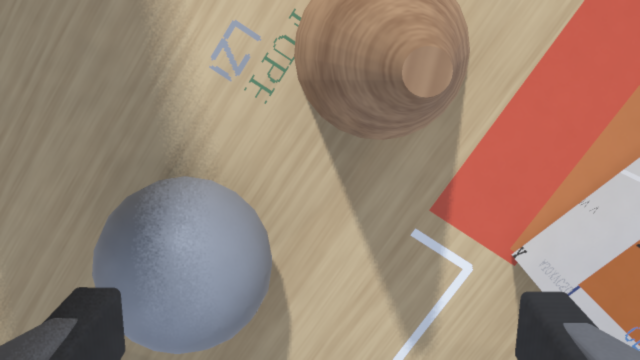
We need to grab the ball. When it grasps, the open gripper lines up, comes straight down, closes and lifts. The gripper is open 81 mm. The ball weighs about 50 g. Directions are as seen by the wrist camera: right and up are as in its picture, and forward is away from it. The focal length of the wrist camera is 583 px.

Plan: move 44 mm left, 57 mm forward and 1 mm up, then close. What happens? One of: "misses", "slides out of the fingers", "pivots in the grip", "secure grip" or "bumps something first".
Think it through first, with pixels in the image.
Open fingertips: [42, 272] and [308, 275]
Their height above the table: 33 mm
Way in: clear.
The fingers overlap it by 21 mm from their tips.
Width at the pads: 52 mm
Once gripped, the pads press on it about 10° from head-on.
Weight: about 50 g
Center of mass: [185, 263], 1 mm horizontally from the middle of where it's gripped
The pads can hold that.
Answer: secure grip

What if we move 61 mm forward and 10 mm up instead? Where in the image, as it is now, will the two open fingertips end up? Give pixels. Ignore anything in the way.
[189, 242] and [450, 244]
